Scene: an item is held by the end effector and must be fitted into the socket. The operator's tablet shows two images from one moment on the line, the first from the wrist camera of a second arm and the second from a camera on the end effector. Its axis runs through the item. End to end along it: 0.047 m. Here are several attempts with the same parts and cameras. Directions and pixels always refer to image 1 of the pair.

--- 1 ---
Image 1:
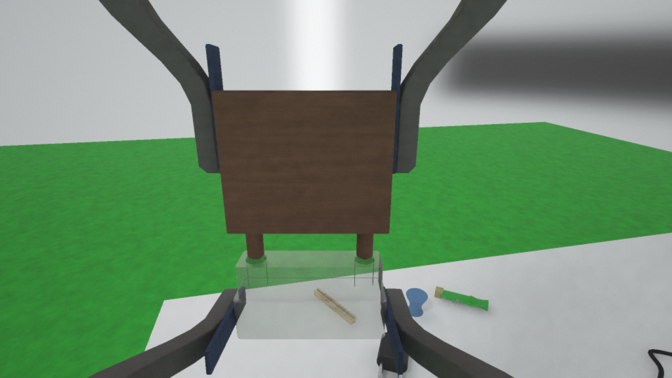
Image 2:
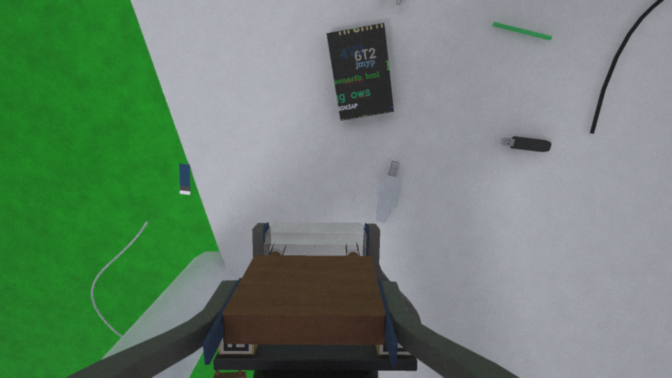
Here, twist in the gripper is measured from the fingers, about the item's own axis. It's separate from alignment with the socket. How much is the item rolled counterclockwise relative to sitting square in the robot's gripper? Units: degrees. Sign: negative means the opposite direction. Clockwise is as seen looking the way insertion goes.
0.0
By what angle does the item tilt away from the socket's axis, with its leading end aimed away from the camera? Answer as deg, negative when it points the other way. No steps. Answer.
0.0
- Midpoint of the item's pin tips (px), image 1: (310, 256)
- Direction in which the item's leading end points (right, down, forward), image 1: [0.00, 0.95, 0.30]

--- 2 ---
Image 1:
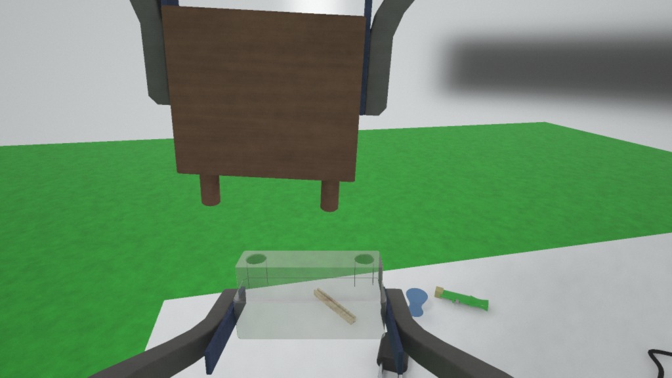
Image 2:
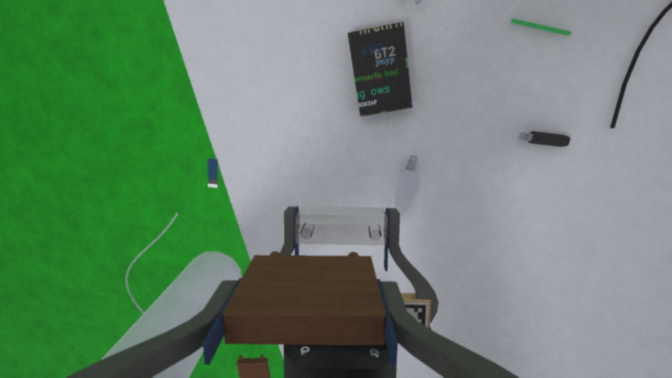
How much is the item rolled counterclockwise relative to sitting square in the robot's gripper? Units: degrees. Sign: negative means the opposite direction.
0.0
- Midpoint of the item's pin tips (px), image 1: (270, 206)
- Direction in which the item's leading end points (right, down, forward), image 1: [-0.05, 0.95, 0.29]

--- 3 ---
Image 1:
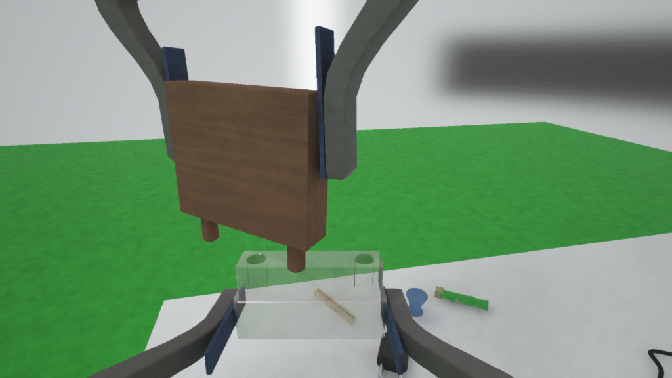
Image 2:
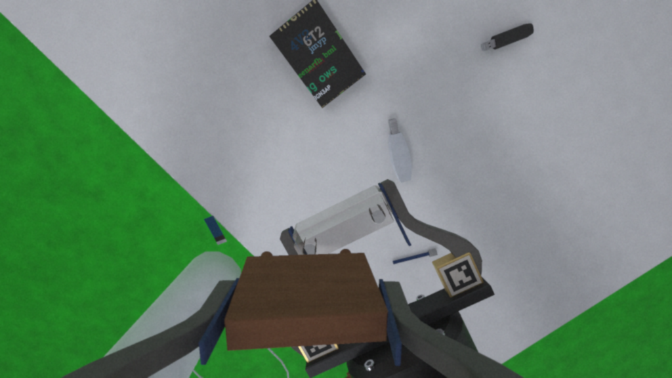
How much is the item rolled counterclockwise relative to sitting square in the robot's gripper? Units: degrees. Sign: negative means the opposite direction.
-0.1
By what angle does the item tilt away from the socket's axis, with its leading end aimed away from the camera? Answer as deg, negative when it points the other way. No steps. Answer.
+3.0
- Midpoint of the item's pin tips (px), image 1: (250, 252)
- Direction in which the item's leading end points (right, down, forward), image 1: [-0.04, 0.94, 0.34]

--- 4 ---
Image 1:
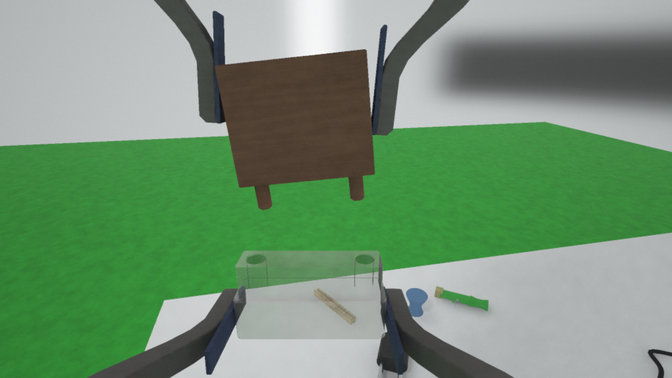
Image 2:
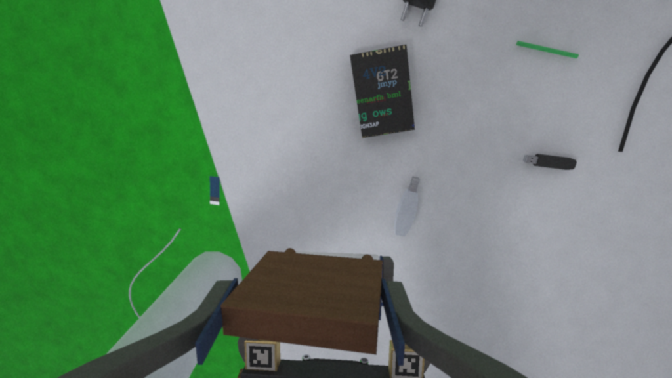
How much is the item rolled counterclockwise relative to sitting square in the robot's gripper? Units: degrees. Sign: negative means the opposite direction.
+0.1
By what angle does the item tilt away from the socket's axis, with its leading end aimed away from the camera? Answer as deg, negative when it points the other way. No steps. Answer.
0.0
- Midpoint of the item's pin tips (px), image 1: (311, 203)
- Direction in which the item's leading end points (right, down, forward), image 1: [0.10, 0.95, 0.31]

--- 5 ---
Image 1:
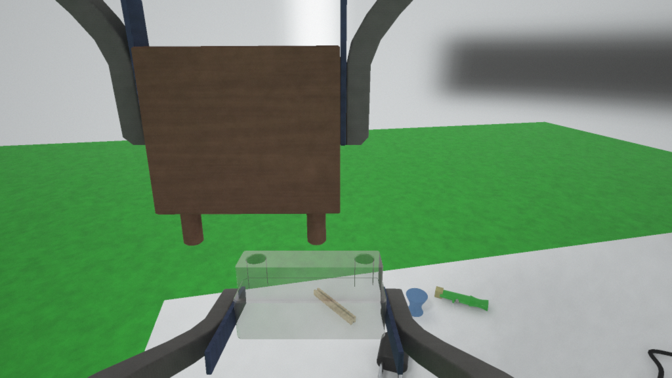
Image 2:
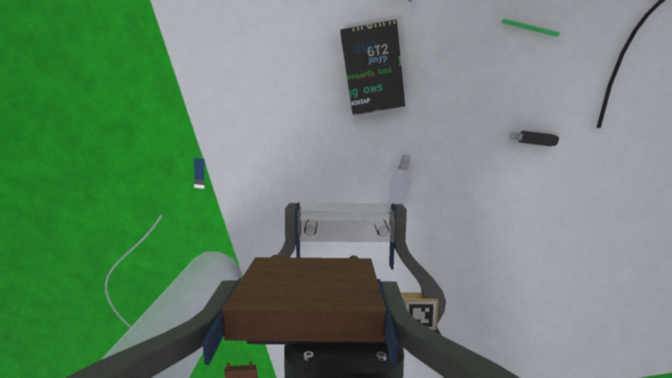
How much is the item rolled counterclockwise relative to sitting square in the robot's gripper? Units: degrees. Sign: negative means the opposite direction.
0.0
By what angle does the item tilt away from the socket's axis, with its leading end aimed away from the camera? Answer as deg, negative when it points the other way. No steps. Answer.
-3.1
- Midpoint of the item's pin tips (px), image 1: (255, 242)
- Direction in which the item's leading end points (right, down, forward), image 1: [0.01, 0.97, 0.25]

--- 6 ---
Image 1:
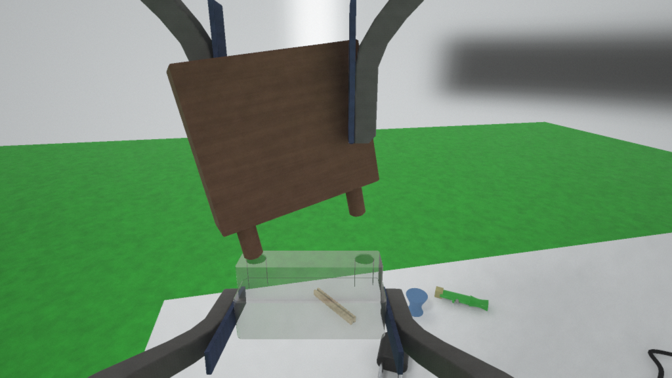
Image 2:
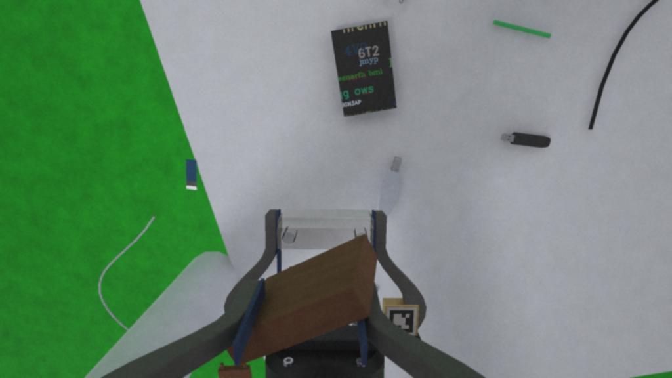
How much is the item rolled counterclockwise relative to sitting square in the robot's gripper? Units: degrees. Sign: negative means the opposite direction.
+29.6
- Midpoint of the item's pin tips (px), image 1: (309, 233)
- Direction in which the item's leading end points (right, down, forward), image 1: [0.18, 0.94, 0.30]
